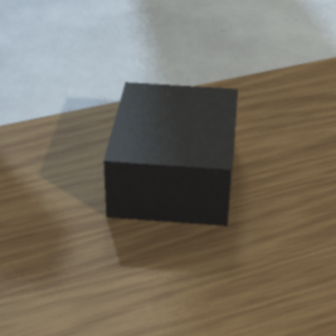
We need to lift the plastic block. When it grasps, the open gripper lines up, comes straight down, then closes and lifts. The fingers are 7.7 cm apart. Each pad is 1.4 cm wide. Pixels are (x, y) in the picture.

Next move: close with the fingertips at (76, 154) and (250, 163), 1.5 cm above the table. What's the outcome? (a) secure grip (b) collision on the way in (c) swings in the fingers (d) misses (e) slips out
a
